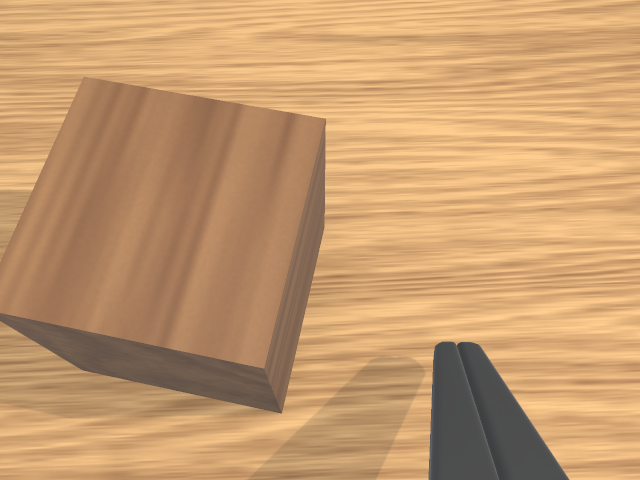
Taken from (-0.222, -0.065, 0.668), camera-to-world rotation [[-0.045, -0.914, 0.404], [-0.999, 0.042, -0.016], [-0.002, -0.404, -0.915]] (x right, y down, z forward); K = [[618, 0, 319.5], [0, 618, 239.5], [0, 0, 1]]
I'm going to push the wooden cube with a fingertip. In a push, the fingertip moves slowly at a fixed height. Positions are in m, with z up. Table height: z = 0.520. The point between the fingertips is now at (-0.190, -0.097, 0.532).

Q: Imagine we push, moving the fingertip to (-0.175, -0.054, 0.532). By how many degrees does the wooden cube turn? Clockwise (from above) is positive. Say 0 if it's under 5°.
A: 0
